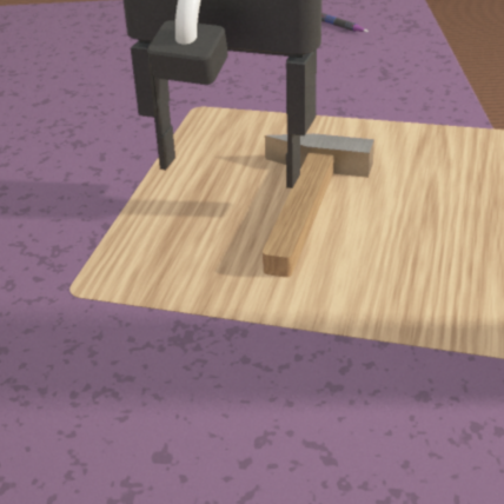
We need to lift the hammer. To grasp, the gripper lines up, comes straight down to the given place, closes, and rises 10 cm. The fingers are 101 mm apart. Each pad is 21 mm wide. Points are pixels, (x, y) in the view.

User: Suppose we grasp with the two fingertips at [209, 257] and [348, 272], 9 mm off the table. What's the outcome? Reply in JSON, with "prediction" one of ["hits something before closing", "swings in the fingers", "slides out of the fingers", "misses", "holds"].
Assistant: {"prediction": "swings in the fingers"}
